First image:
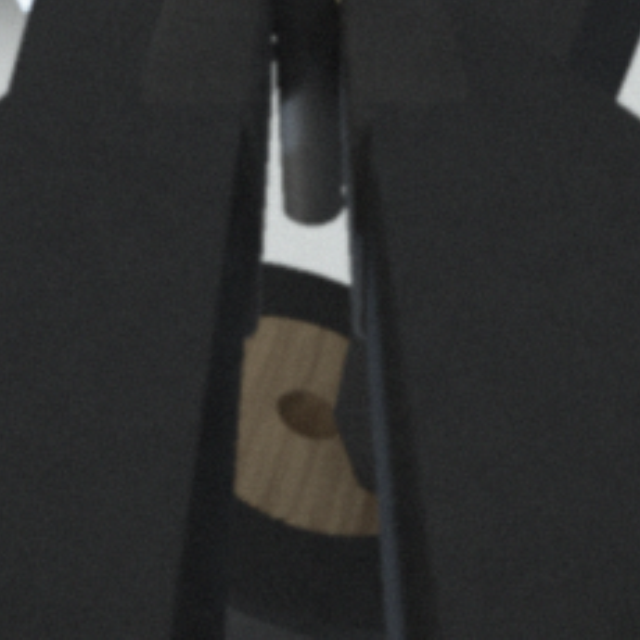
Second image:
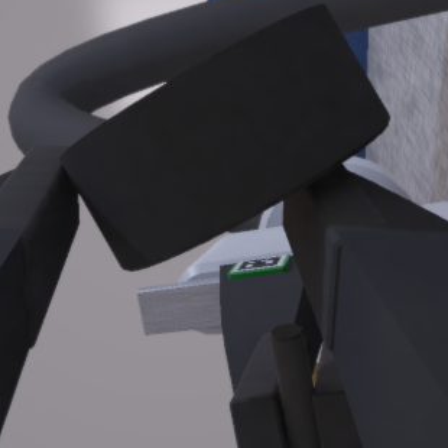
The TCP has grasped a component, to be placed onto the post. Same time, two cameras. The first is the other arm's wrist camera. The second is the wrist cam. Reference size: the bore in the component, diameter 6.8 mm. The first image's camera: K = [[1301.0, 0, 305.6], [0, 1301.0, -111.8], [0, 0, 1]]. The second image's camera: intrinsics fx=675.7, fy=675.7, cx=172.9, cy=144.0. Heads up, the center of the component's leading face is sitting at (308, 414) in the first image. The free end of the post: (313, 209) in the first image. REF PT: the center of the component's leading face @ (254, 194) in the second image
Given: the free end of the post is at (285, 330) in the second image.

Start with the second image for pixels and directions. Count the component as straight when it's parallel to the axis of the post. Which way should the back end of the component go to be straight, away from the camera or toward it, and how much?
Toward the camera, 9 degrees.

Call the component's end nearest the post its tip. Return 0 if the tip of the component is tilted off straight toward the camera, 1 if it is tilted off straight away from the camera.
0

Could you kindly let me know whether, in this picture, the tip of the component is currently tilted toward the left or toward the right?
The tip is tilted toward the right.

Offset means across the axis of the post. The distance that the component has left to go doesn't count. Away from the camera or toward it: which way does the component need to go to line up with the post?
toward

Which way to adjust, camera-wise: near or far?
Near.
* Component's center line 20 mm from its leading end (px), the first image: (248, 561)
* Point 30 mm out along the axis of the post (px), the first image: (323, 443)
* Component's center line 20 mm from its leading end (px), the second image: (194, 91)
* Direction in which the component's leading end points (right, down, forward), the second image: [0.50, 0.87, -0.02]
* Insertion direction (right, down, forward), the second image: [0.20, 0.96, 0.17]
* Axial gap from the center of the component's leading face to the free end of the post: 23.9 mm
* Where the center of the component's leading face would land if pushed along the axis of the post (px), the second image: (279, 325)
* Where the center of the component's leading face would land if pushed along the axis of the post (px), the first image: (299, 223)

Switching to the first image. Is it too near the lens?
Yes

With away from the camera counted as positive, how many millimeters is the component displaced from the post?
-2.0 mm
